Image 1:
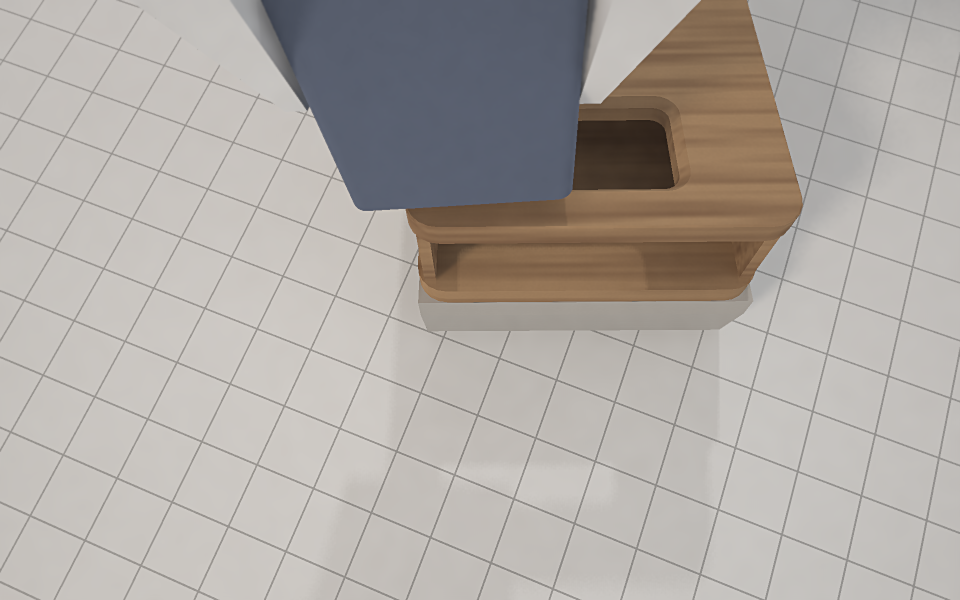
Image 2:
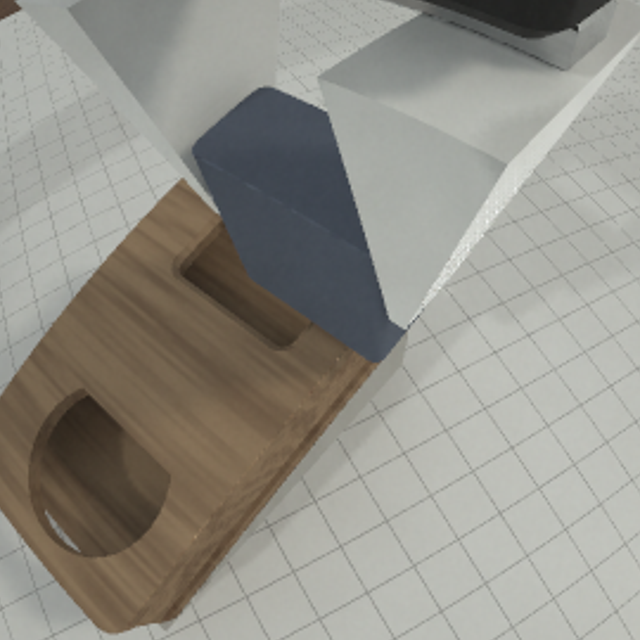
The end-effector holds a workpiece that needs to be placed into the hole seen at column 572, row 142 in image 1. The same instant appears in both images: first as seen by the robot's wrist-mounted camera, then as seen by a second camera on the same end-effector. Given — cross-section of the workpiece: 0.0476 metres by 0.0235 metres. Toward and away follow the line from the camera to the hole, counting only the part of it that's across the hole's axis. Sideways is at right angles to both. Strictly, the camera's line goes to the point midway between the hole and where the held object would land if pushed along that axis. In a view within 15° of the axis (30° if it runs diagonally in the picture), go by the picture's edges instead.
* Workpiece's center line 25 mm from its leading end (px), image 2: (326, 239)
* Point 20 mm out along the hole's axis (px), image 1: (582, 76)

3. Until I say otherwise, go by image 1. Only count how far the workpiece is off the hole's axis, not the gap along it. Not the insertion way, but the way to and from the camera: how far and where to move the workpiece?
11 mm farther from the camera

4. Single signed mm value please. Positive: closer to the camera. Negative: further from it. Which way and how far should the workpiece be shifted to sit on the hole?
-11

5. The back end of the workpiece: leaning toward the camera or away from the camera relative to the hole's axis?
Toward

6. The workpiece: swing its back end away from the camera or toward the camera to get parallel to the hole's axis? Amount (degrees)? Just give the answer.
2° away
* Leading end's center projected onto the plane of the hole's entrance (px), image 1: (462, 175)
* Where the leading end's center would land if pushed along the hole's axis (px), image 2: (336, 294)
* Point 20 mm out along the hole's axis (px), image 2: (230, 239)

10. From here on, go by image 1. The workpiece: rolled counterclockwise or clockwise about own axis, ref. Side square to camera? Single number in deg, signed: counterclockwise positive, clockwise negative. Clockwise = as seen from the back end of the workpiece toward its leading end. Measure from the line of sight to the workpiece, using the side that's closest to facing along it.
-8
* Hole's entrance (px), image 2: (250, 274)
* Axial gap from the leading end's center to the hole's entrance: 5 mm

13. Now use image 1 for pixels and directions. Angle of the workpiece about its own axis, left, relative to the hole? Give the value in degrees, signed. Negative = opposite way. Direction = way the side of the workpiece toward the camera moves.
-1
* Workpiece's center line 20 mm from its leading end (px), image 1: (450, 97)
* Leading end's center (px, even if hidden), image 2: (334, 287)

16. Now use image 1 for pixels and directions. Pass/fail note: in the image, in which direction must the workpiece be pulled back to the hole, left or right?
Right

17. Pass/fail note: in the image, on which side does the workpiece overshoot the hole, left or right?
Left
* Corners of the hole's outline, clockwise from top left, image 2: (223, 212), (339, 284), (283, 349), (172, 267)
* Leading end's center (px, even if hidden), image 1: (461, 162)

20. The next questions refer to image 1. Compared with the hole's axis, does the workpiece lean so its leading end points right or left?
Right

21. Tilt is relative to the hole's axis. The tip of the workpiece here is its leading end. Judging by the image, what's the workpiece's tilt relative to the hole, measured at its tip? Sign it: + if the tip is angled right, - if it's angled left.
3°

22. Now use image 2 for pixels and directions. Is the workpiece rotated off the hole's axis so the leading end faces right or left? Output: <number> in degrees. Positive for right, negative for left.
-3

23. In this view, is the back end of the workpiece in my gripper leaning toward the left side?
No
